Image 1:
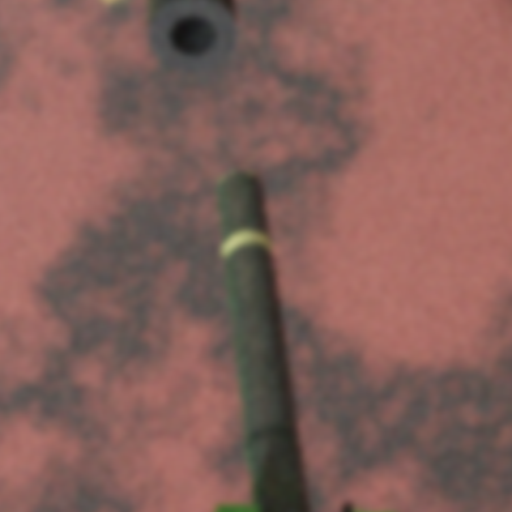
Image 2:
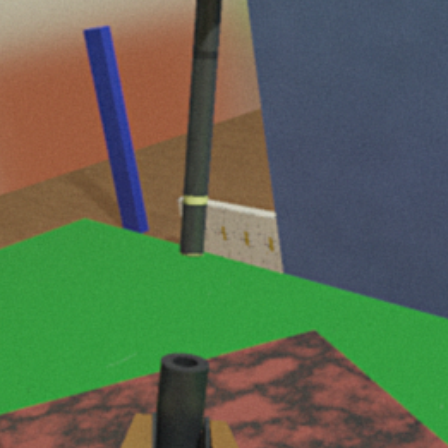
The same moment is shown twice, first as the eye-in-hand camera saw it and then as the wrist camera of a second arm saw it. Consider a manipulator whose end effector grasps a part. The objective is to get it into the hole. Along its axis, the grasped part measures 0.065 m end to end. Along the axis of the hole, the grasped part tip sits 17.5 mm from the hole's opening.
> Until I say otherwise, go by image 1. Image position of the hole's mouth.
(192, 35)

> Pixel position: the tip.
(240, 188)

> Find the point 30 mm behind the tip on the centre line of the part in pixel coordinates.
(270, 424)

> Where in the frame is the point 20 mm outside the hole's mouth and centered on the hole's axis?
(197, 162)

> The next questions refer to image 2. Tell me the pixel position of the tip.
(191, 254)

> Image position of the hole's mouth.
(185, 362)

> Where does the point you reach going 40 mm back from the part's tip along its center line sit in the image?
(208, 7)

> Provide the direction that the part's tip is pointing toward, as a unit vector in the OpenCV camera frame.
[-0.04, 0.96, 0.28]

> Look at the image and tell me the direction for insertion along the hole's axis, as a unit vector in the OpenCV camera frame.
[-0.07, 0.95, 0.30]

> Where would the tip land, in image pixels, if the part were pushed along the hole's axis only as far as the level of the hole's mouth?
(181, 348)

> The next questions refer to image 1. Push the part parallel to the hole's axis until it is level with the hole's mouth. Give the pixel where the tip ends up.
(232, 77)

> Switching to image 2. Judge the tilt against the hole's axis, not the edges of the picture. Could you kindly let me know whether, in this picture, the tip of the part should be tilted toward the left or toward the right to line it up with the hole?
The tip should be tilted toward the left.

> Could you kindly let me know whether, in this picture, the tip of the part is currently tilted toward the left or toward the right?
The tip is tilted toward the right.

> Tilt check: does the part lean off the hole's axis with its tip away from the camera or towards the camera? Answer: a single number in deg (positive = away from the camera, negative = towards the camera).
-1

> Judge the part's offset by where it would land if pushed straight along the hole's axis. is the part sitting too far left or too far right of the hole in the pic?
too far left

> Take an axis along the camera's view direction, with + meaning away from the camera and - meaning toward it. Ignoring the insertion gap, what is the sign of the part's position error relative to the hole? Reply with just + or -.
+

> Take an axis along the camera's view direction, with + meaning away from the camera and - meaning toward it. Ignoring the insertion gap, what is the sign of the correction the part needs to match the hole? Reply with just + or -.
-

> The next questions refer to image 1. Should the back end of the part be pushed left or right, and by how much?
Left, 2°

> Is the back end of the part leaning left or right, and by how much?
Right, 2°
